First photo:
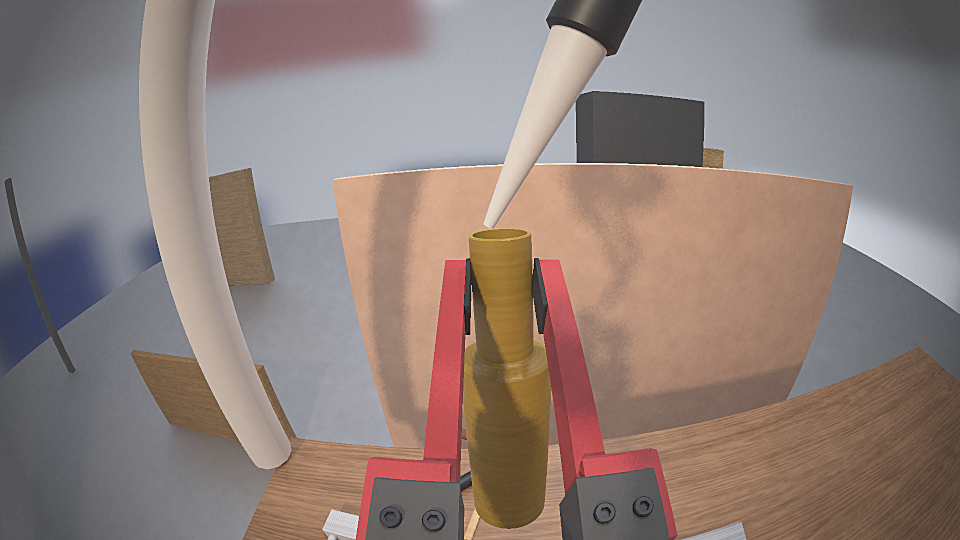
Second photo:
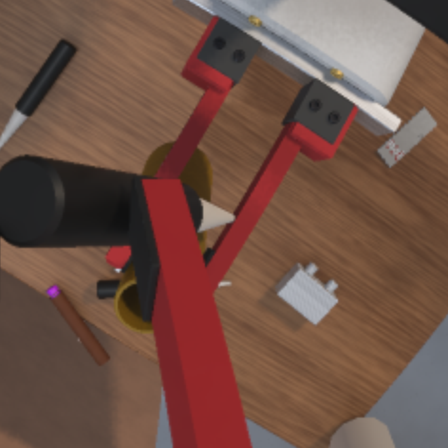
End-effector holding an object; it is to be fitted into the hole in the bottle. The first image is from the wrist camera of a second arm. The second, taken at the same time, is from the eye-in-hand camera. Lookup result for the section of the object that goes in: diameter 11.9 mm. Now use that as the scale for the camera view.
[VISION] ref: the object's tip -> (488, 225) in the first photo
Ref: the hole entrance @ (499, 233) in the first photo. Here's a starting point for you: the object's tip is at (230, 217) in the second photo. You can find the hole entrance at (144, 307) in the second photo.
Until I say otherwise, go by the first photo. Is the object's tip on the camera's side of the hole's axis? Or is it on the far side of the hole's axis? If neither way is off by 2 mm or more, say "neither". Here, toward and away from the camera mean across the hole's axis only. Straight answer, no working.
camera's side
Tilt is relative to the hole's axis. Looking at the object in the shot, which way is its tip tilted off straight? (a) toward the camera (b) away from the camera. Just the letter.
b
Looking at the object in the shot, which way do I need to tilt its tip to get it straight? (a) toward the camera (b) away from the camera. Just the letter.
a
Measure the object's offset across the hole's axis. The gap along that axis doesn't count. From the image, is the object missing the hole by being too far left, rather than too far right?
Yes
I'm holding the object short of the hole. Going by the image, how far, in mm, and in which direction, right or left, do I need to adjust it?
3 mm, right
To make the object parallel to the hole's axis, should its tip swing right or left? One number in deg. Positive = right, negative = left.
28
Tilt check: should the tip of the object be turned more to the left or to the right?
right
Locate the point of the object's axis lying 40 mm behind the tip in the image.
(573, 52)
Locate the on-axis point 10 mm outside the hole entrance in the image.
(498, 204)
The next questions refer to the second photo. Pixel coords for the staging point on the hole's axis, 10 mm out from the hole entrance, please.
(140, 322)
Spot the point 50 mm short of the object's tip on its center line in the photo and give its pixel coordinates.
(163, 212)
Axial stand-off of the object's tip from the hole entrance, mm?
10 mm
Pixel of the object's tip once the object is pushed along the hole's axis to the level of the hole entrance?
(231, 205)
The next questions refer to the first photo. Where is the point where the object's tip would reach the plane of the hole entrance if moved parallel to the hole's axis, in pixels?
(491, 272)
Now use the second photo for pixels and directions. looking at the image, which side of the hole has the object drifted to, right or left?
right
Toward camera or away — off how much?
41 mm toward the camera.
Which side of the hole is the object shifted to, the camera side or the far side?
The camera side, 41 mm.
